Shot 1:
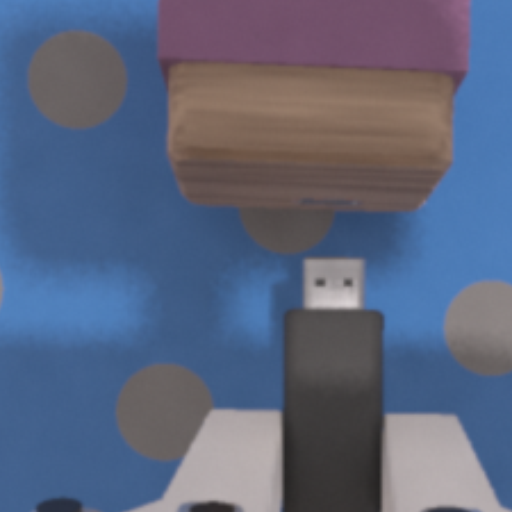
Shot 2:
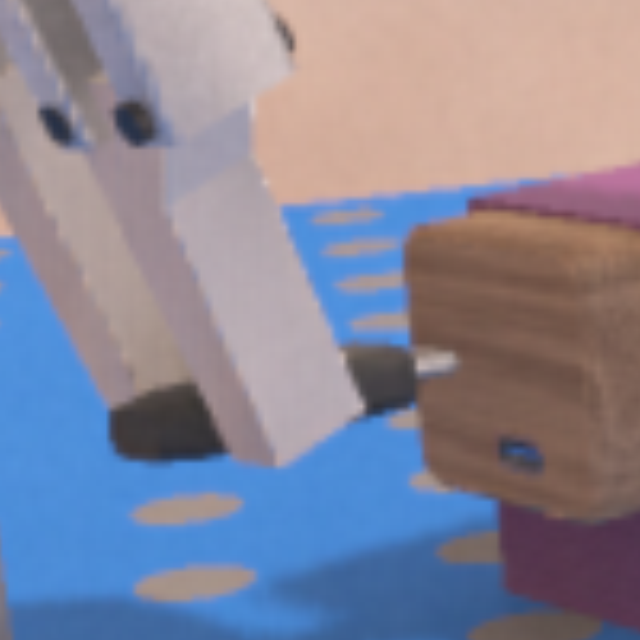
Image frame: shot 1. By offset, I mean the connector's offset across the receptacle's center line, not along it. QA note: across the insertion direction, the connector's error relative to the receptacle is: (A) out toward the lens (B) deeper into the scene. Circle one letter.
A

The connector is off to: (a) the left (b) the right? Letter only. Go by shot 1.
b

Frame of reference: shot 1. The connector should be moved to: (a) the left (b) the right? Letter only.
a

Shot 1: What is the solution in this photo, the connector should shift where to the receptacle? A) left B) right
A
